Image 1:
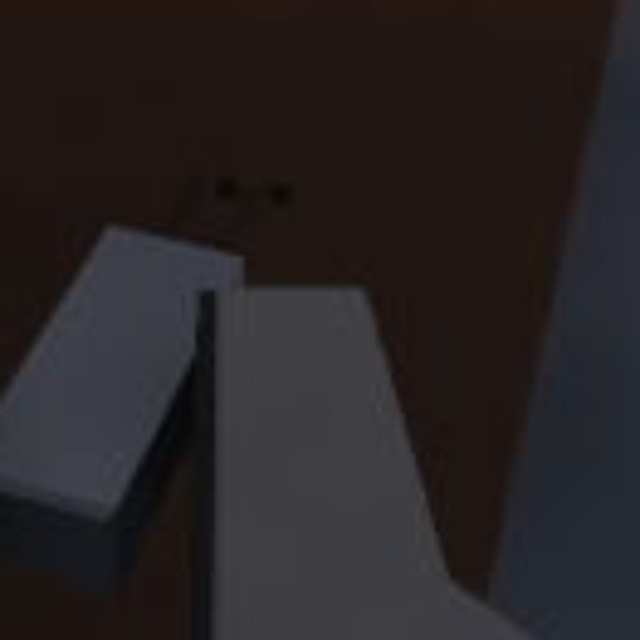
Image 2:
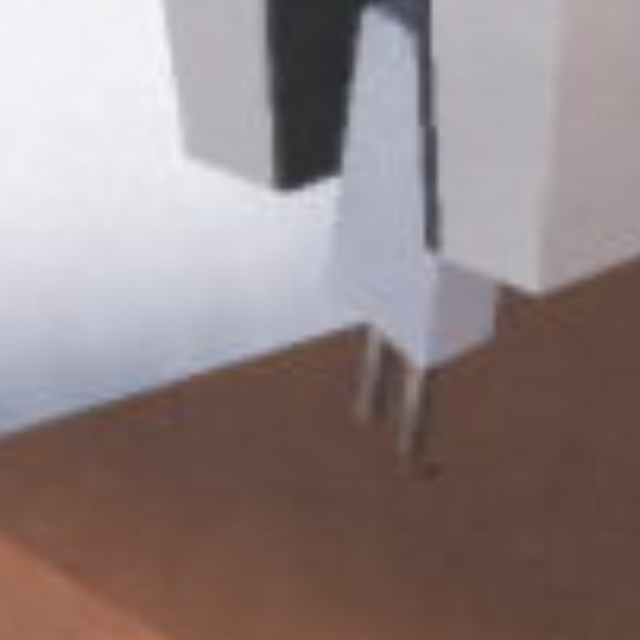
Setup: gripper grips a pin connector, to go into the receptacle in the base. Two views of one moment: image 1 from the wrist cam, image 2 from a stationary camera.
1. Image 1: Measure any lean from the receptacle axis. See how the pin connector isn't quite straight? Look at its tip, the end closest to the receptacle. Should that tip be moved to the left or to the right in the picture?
Left

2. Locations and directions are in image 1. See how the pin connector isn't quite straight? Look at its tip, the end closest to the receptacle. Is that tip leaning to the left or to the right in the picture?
Right

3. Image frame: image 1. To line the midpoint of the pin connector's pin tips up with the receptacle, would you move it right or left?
Right

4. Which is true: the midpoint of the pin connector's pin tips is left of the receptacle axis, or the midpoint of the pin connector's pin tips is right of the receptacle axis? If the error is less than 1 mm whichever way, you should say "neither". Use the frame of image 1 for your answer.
Left

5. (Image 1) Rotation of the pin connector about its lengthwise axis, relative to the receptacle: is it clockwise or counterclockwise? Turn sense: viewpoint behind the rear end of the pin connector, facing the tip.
Counterclockwise

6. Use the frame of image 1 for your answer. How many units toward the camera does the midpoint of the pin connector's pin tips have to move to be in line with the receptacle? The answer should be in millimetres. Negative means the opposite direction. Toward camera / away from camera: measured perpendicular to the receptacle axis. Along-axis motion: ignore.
-2

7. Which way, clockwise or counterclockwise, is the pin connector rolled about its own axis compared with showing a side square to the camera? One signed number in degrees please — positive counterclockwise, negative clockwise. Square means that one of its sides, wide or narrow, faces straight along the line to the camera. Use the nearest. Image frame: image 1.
+25

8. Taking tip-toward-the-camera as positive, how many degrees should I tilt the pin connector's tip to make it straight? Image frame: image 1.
5 degrees

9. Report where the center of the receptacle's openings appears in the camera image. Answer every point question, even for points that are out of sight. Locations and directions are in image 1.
(253, 194)

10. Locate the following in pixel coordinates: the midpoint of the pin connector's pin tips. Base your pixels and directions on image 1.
(226, 187)

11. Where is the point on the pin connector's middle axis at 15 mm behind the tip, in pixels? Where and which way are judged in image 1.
(96, 422)

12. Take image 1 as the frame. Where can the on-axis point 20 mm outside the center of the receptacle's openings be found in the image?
(278, 569)

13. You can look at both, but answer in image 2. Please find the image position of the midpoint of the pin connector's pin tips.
(389, 436)

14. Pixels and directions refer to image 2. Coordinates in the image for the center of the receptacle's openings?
(413, 461)

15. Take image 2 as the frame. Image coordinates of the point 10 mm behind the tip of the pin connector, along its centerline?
(417, 243)

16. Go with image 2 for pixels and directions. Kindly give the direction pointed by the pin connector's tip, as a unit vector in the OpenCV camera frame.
[-0.15, 0.85, 0.51]

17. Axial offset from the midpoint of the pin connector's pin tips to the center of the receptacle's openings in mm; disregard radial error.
2 mm

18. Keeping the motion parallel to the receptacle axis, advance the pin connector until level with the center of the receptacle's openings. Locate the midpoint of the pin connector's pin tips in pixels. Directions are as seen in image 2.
(394, 486)

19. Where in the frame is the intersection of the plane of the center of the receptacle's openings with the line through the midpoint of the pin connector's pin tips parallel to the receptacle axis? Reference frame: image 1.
(224, 155)

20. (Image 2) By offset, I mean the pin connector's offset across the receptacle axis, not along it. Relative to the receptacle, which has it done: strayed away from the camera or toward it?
toward

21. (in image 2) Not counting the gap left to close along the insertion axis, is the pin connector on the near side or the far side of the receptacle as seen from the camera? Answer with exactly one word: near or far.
near
